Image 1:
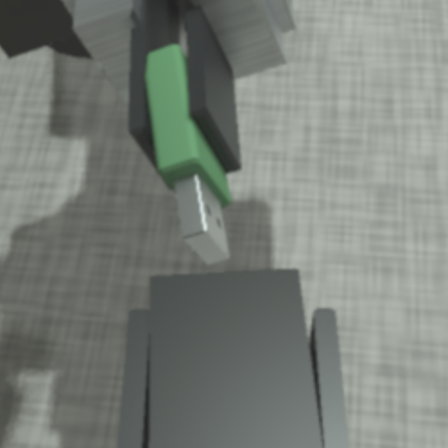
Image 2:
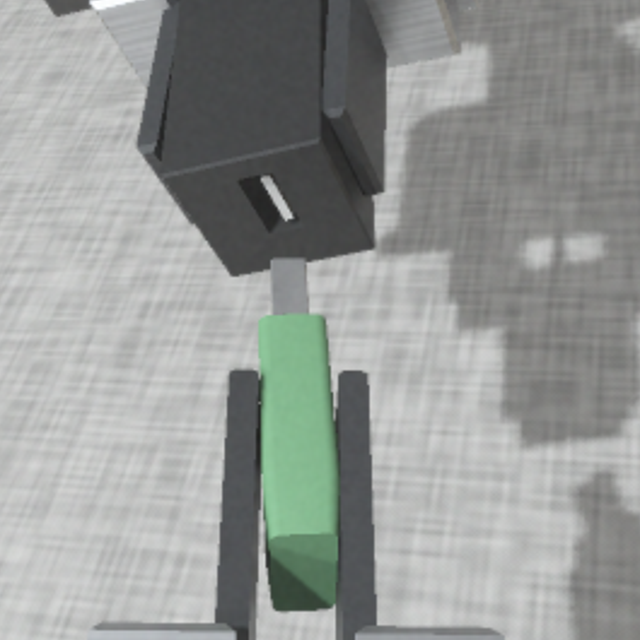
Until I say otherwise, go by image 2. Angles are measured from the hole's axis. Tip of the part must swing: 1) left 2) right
2

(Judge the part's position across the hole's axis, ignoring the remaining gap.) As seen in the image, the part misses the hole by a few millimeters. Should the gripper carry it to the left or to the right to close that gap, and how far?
To the left, 2.5 mm

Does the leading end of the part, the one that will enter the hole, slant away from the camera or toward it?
away

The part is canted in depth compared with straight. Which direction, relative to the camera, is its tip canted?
Away from the camera

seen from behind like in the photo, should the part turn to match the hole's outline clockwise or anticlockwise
anticlockwise

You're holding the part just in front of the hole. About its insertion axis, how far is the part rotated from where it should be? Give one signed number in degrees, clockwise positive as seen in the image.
+20°

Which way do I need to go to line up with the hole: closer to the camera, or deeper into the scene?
Closer to the camera.

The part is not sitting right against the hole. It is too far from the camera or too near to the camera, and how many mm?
Too far from the camera, by 1.8 mm.
